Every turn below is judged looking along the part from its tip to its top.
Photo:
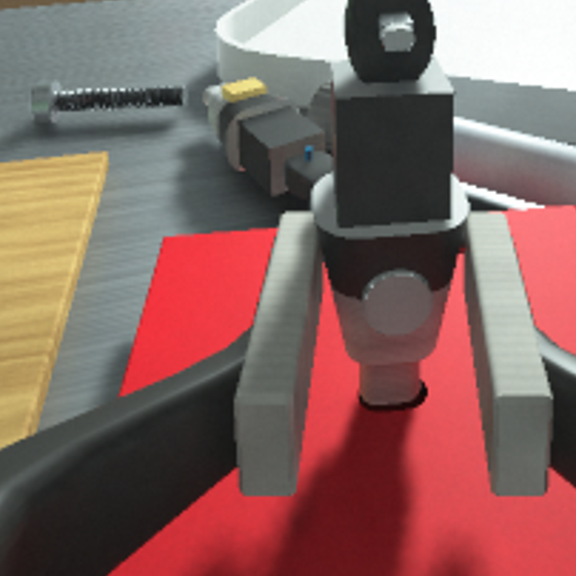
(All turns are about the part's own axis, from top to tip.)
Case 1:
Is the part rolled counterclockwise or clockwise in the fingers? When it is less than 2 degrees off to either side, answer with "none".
clockwise

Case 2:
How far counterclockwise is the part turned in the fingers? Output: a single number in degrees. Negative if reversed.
-7
